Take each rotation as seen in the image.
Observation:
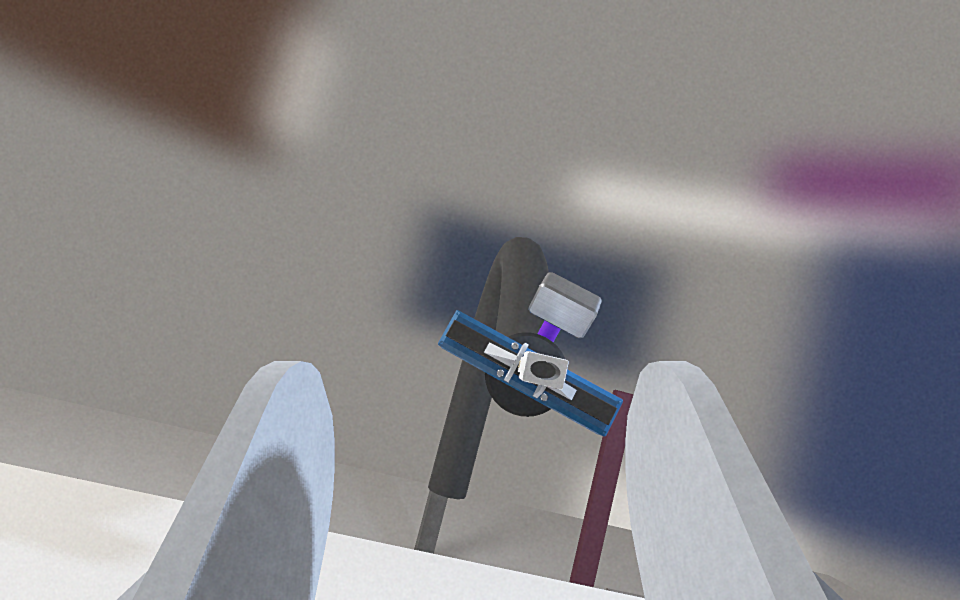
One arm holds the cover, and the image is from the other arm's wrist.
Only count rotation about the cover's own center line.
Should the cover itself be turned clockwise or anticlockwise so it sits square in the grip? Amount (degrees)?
Clockwise, 16°
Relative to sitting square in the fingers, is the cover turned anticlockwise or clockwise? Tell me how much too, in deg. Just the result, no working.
Anticlockwise, 16°
